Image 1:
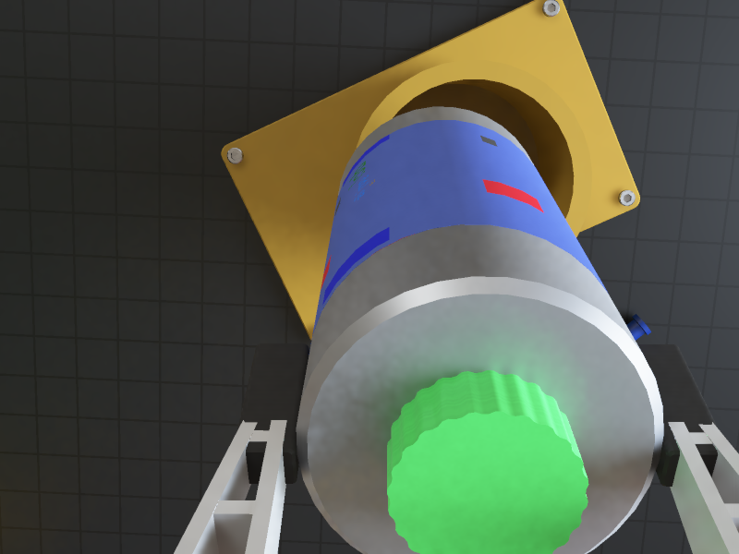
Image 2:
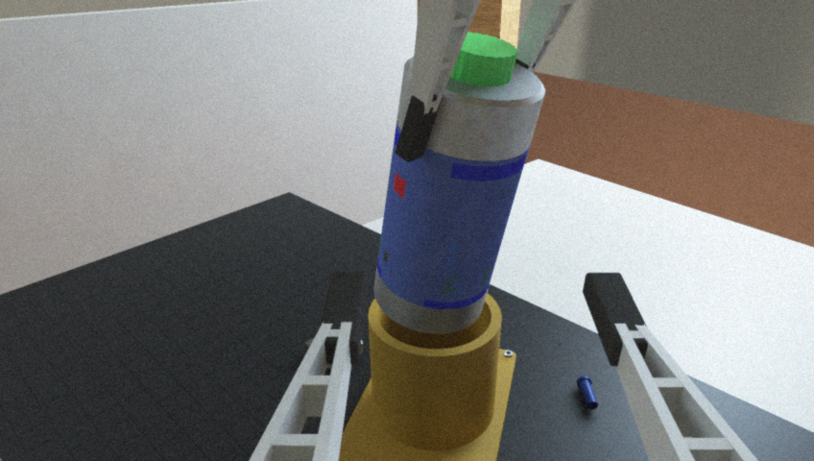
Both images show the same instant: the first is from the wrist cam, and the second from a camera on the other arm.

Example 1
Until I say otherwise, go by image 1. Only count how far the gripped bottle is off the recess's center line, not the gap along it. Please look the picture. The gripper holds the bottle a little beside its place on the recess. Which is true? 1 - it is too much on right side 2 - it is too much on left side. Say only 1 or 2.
2

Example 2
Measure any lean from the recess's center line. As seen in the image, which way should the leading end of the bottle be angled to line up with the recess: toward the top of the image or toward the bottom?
bottom

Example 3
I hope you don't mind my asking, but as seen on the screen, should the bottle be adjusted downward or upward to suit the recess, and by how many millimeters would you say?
Upward, 4.7 mm

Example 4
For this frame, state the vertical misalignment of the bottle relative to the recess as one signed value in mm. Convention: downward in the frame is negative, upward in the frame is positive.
-4.7 mm

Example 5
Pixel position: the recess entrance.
(471, 183)

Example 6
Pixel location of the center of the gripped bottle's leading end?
(438, 205)

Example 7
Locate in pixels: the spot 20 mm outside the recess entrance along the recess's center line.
(478, 189)

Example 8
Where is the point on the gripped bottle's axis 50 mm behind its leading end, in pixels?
(448, 268)

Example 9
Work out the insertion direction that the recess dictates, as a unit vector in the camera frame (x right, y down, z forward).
[0.01, -0.20, 0.98]

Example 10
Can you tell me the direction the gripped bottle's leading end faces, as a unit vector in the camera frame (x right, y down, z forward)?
[0.02, -0.39, 0.92]

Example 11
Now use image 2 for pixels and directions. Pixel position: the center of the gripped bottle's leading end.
(428, 296)

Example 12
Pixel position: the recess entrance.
(434, 312)

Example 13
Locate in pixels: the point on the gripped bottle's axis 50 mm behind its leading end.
(443, 222)

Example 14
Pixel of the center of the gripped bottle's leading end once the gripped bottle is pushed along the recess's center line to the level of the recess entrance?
(427, 325)

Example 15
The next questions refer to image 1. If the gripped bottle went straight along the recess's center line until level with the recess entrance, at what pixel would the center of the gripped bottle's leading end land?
(433, 198)
